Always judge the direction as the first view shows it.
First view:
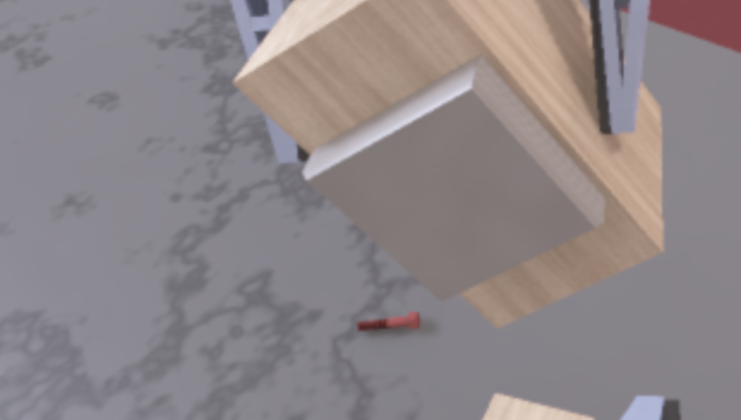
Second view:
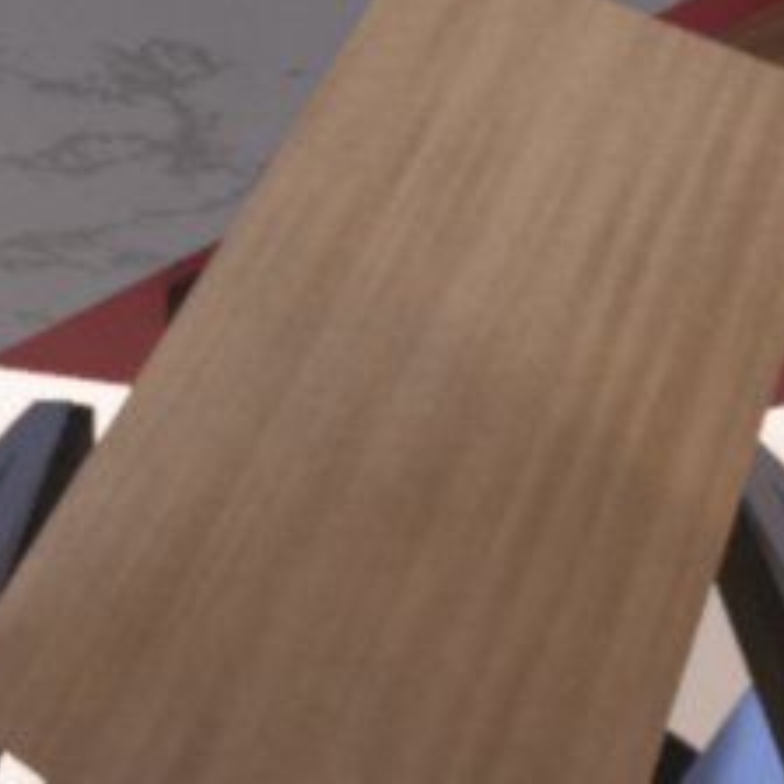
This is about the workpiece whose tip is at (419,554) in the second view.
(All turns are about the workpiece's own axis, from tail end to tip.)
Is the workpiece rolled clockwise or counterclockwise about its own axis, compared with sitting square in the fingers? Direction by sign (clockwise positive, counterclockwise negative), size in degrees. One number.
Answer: -26
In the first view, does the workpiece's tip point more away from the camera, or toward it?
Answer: Toward
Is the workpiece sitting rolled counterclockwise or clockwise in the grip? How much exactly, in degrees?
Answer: Counterclockwise, 26°
